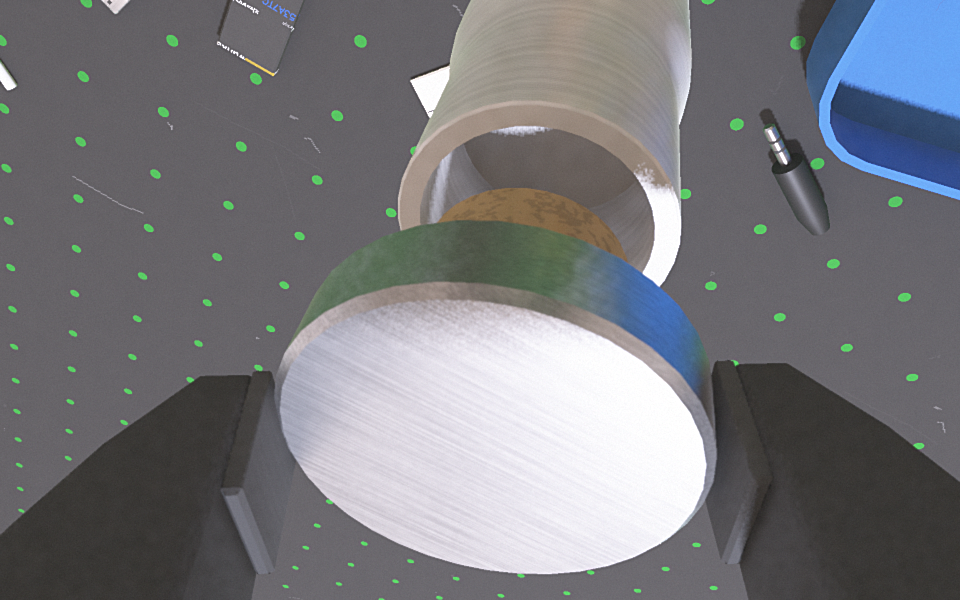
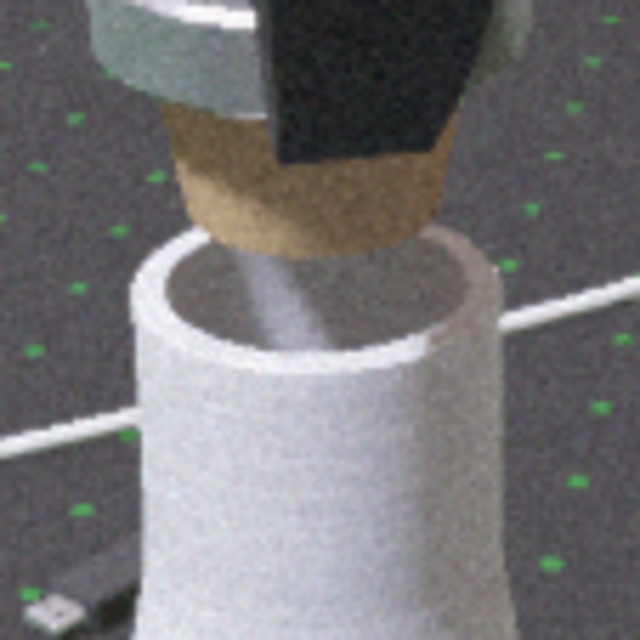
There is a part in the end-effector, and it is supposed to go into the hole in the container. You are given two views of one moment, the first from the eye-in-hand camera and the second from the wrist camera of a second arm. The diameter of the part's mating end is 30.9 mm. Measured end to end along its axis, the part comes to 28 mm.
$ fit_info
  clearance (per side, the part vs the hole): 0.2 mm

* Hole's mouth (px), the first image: (534, 232)
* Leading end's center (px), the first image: (524, 275)
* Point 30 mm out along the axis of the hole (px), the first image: (498, 401)
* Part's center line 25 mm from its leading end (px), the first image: (490, 431)
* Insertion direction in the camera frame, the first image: [0.18, -0.65, 0.74]
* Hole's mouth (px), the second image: (316, 282)
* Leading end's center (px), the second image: (313, 202)
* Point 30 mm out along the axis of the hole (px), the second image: (308, 9)
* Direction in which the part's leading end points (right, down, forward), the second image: [0.04, 0.92, 0.38]
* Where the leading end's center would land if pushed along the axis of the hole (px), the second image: (315, 282)
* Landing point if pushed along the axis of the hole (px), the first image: (533, 232)
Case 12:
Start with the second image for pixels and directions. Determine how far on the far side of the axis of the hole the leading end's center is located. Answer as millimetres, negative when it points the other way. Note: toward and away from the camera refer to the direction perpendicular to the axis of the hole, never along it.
0
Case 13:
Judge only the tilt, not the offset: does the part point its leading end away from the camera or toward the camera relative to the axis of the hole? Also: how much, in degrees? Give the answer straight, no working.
0 deg
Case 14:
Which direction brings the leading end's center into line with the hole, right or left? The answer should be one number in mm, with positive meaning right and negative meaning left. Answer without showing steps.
0
